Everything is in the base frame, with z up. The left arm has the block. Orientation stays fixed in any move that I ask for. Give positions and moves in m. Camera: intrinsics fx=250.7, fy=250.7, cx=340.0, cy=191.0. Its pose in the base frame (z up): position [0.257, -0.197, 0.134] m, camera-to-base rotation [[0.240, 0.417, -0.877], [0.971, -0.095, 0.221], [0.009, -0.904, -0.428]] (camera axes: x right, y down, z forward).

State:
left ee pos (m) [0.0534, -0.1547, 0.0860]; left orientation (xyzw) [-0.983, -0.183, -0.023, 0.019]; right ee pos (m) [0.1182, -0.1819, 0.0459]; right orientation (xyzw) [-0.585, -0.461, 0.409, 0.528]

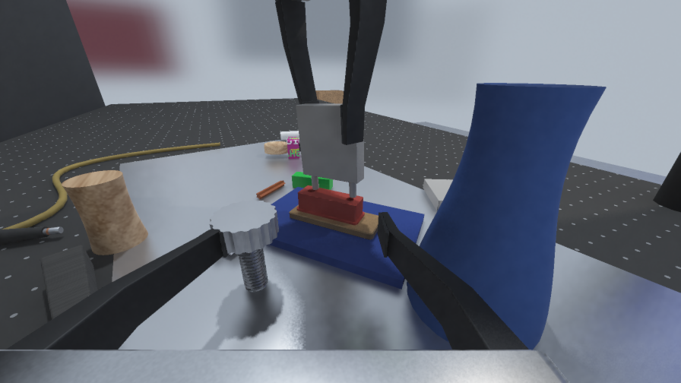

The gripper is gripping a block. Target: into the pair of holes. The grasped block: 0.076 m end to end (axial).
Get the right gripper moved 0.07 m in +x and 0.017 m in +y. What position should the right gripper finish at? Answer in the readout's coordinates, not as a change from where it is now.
[0.1882, -0.1649, 0.0459]
